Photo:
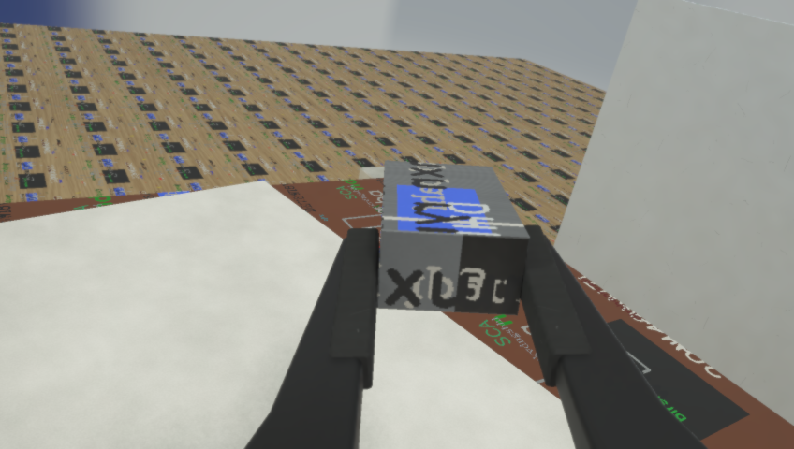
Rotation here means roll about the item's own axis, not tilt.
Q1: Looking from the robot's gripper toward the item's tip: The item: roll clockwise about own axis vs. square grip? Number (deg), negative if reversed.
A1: 5

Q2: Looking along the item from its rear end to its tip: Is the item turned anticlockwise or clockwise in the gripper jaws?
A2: clockwise
